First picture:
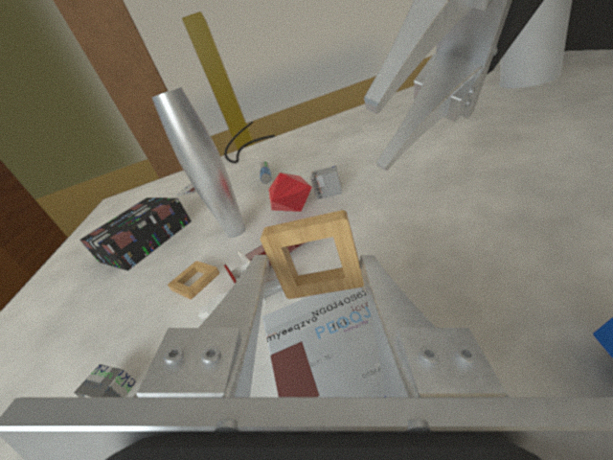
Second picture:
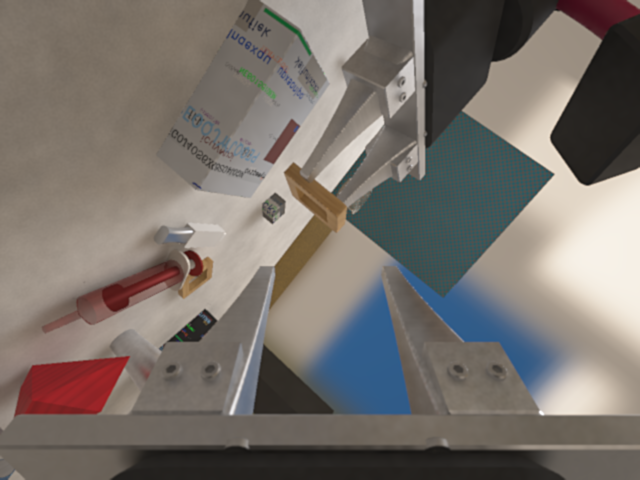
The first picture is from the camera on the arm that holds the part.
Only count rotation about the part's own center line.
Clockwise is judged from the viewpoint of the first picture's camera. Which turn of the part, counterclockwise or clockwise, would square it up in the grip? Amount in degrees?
clockwise, 17°
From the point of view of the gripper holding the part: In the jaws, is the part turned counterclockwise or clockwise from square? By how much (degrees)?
counterclockwise, 17°
